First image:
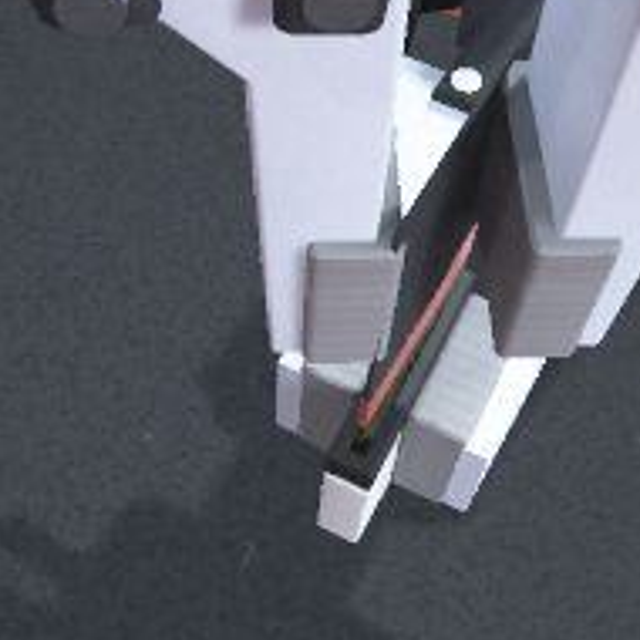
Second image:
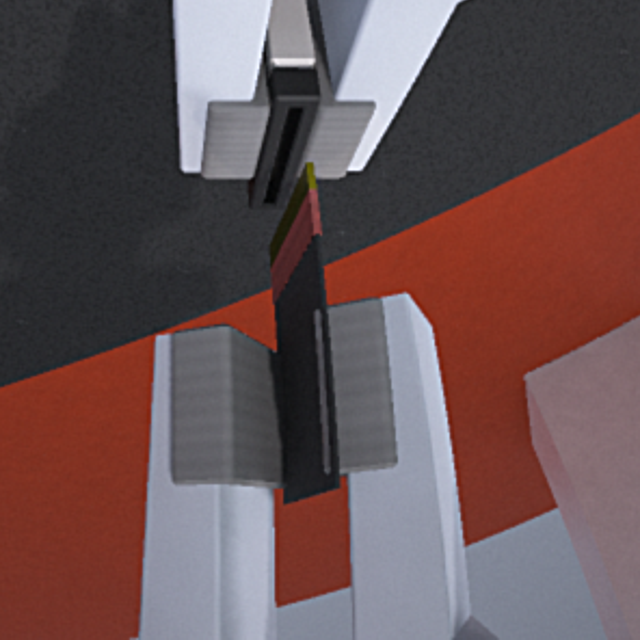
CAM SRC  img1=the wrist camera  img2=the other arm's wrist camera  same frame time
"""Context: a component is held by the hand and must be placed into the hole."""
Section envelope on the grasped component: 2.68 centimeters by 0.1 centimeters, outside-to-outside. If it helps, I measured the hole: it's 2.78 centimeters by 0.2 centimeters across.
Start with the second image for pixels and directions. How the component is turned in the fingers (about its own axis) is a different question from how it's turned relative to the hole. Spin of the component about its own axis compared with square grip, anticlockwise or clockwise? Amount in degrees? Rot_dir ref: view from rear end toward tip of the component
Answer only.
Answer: 32° clockwise

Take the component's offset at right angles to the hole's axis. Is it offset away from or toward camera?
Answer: Away

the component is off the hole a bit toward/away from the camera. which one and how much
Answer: away, 2 mm

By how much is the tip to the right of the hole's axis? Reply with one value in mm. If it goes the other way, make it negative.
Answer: 0

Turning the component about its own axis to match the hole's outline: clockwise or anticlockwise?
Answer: anticlockwise

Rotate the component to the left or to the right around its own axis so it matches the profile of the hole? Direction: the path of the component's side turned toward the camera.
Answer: left
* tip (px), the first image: [411, 351]
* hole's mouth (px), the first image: [406, 359]
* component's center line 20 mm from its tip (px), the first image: [434, 256]
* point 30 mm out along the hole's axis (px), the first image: [440, 216]
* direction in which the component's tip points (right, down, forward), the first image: [-0.01, 0.58, 0.82]
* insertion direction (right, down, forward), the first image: [-0.01, 0.58, 0.82]
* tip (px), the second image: [289, 208]
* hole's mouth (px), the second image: [281, 162]
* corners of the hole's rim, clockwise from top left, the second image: [289, 108], [304, 108], [274, 205], [262, 205]
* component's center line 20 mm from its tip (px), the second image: [299, 343]
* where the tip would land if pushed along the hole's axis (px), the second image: [285, 169]
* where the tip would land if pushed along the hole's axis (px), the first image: [405, 376]
